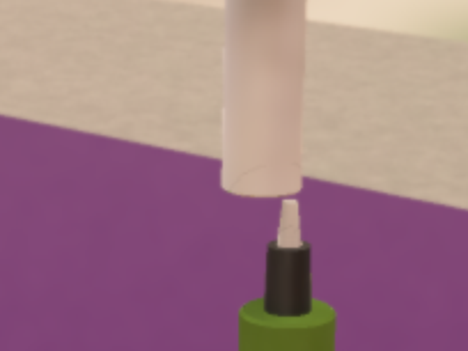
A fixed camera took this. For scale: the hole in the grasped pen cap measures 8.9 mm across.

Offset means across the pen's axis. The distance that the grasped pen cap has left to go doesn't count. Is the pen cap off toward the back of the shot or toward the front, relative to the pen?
Toward the front
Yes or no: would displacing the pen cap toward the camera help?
No
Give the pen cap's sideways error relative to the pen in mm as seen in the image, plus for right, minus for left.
-4.6 mm
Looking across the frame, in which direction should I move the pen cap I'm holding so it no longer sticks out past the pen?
To the right.
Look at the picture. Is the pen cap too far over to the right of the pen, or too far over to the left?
left
